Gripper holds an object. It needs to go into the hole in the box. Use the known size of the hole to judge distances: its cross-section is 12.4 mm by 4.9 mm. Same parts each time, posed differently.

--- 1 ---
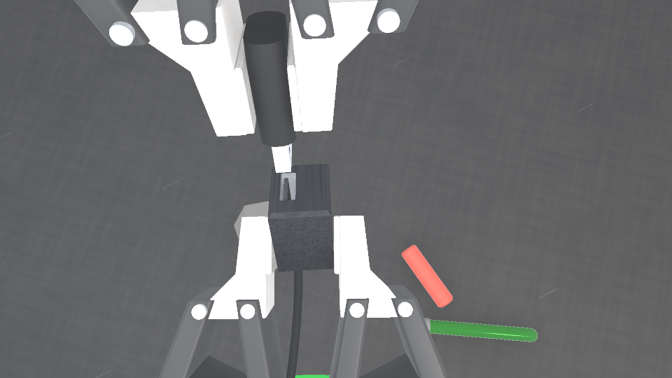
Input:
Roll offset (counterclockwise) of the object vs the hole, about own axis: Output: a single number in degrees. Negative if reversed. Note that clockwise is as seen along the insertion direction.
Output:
0

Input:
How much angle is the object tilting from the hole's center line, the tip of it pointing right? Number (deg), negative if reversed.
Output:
0

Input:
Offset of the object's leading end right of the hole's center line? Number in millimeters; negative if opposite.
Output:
0.0

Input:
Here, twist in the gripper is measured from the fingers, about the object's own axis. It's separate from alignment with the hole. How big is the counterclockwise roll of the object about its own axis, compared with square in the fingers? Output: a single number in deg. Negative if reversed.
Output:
0

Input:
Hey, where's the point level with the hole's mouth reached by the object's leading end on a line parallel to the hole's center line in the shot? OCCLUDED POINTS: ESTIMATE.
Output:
[288, 186]

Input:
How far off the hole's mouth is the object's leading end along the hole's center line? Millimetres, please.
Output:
11.3 mm

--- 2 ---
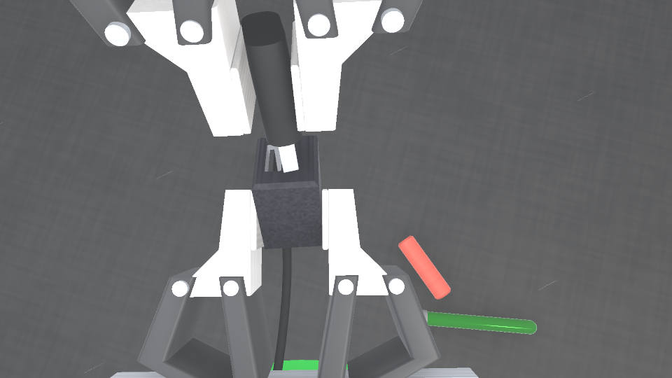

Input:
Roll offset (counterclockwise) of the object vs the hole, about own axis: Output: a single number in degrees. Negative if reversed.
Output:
10

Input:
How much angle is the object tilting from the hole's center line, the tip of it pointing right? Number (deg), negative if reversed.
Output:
3

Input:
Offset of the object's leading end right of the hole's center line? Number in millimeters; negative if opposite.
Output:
4.2

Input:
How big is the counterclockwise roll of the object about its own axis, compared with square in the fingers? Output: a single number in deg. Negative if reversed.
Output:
10

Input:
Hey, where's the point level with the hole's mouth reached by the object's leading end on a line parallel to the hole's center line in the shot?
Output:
[288, 159]

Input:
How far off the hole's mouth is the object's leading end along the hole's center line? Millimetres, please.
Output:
0.3 mm

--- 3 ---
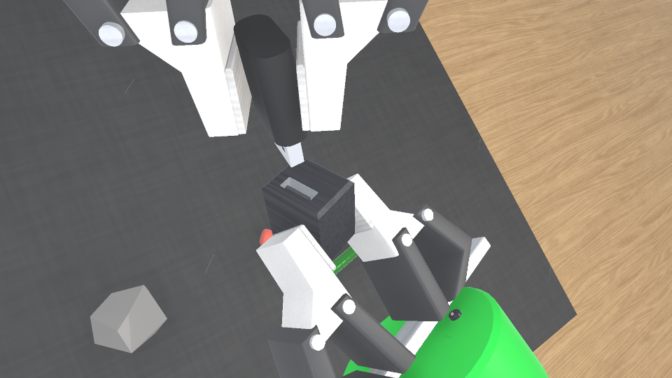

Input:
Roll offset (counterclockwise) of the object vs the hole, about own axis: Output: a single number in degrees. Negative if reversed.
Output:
-24

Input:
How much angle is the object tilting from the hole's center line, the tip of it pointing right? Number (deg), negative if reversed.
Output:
3

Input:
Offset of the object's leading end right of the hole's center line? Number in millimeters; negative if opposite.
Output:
-1.3

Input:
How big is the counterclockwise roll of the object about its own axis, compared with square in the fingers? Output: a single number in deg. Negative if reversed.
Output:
27

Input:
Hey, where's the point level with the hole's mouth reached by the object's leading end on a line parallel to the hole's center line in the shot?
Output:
[294, 182]

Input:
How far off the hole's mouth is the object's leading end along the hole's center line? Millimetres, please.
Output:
13.5 mm

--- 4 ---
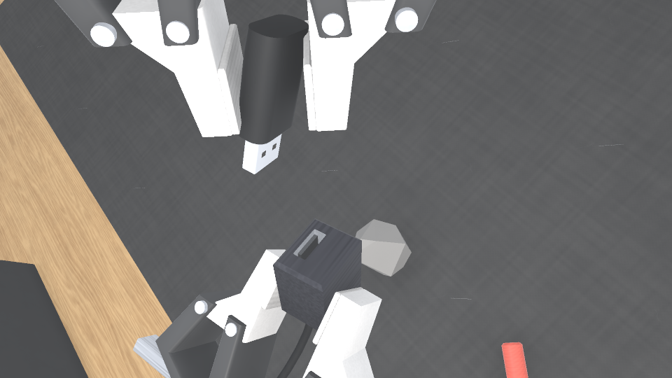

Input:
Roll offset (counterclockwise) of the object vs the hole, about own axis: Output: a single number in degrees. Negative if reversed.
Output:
4

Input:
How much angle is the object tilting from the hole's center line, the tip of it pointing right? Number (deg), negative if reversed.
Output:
-15

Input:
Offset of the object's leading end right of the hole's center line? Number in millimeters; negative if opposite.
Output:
-11.6

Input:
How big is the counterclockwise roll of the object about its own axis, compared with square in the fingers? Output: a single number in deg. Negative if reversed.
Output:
-31

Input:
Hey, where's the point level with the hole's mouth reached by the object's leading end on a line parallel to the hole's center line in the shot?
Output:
[272, 227]

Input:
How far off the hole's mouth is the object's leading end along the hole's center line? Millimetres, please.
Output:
29.4 mm

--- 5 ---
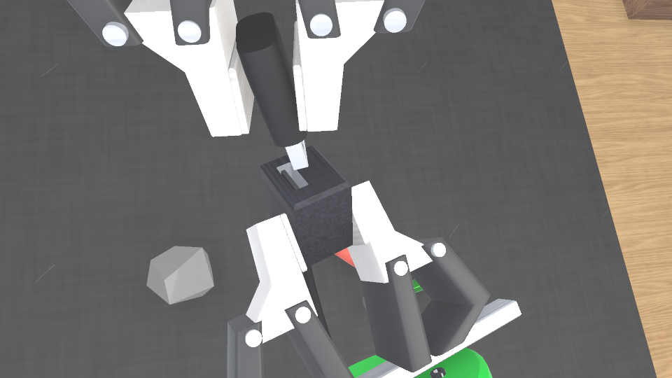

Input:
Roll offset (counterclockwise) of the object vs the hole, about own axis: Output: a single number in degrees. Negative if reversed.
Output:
-22

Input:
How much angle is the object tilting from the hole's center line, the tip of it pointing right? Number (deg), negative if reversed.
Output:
9

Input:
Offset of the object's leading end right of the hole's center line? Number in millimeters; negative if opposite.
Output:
3.0

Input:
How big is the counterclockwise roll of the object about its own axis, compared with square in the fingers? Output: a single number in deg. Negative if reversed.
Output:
6

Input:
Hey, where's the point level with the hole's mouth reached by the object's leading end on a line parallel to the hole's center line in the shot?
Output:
[300, 166]

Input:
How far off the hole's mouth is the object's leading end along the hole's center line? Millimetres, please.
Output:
4.3 mm

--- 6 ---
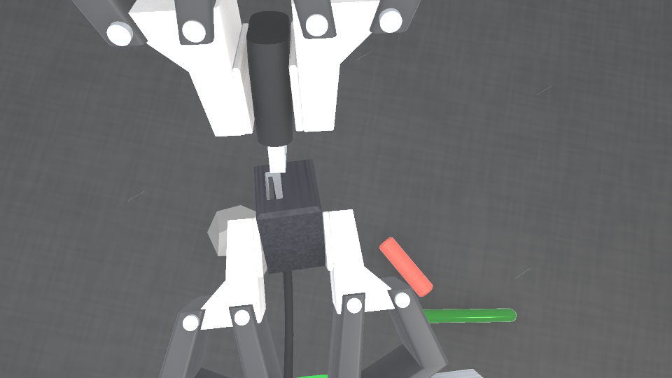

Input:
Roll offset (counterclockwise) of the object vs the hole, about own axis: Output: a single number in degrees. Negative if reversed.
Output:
-6

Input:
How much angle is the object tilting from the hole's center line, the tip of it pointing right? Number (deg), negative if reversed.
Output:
-3

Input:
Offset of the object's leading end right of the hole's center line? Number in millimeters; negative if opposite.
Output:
2.7

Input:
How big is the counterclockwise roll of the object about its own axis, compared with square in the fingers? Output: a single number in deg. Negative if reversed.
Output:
0

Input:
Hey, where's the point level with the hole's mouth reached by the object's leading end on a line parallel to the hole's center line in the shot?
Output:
[281, 178]

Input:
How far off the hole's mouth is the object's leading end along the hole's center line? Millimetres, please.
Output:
7.8 mm

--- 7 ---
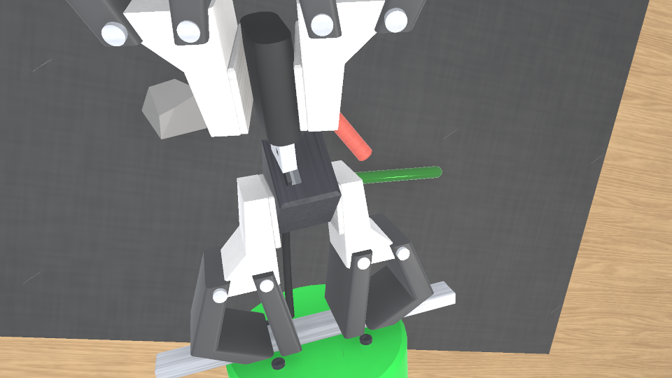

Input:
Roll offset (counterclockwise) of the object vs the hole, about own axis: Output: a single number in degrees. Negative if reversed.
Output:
4

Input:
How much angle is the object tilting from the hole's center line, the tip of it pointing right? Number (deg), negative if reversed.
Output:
9

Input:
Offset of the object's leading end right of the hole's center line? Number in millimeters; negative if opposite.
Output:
-1.6

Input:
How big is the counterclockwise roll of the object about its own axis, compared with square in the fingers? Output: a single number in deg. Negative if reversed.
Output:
20

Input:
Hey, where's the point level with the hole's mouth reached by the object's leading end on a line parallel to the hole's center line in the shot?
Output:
[283, 163]

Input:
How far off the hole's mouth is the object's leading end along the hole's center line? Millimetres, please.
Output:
2.6 mm

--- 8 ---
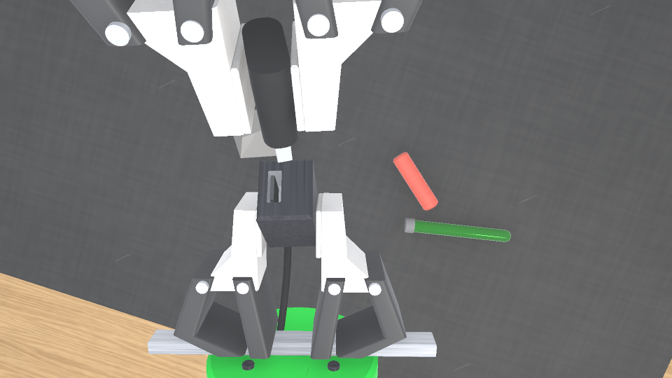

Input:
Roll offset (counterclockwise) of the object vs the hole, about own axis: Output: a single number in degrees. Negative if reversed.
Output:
11

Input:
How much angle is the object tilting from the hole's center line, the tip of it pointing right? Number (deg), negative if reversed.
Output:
-2

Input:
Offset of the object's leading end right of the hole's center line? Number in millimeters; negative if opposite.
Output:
6.0

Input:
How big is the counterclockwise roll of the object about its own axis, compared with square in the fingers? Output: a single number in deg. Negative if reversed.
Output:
10

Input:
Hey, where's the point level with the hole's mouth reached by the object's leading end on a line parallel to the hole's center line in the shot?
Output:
[290, 178]

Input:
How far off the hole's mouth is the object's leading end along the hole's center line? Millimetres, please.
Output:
22.1 mm
